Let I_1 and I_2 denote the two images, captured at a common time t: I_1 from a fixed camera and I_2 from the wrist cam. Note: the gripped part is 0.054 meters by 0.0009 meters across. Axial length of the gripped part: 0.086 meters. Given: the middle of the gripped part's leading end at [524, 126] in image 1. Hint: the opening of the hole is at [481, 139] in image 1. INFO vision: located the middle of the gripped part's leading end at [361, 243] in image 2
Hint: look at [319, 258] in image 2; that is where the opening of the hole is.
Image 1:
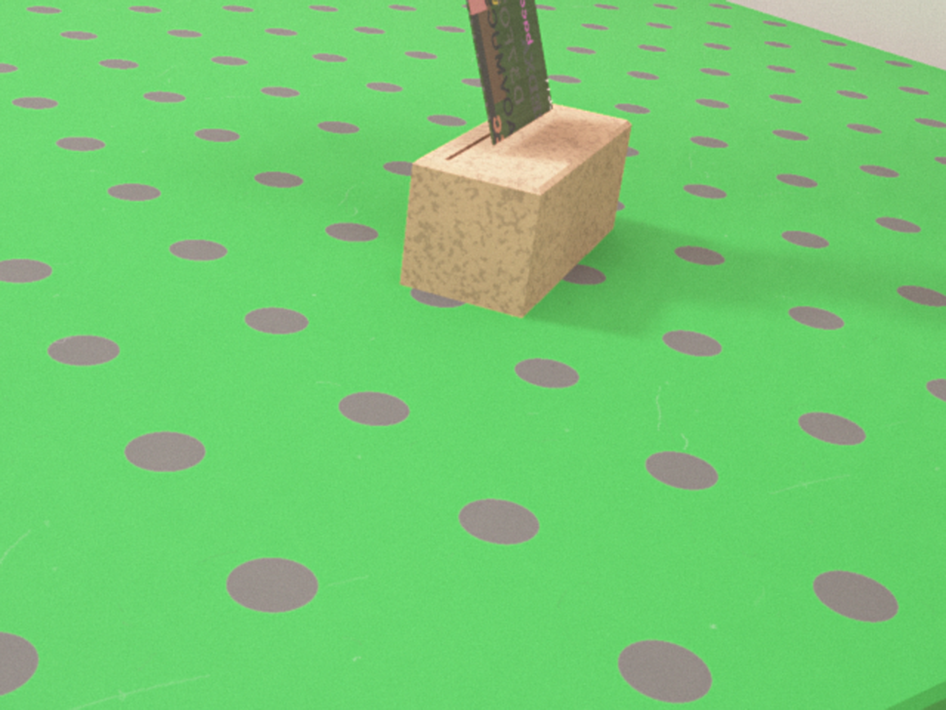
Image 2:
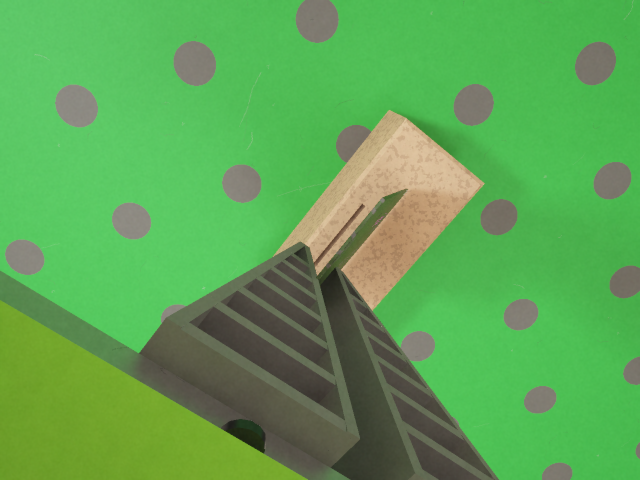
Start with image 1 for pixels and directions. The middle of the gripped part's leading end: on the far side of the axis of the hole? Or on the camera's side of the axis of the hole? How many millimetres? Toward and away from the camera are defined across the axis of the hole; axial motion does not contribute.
far side, 11.8 mm
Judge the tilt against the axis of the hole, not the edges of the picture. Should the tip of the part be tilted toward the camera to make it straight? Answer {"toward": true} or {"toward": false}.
{"toward": false}
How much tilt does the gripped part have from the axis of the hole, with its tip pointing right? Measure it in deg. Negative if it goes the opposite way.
17.9
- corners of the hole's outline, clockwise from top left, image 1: [444, 158], [509, 121], [513, 122], [450, 160]
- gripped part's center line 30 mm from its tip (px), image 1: [507, 30]
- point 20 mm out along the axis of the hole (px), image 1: [489, 75]
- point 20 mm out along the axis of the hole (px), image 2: [321, 279]
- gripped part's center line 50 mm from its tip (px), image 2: [336, 265]
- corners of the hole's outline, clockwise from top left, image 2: [361, 205], [364, 207], [280, 309], [277, 307]
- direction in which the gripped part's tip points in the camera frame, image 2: [0.22, -0.12, 0.97]
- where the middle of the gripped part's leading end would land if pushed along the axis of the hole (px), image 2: [360, 241]
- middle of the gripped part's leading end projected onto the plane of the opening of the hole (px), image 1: [523, 134]
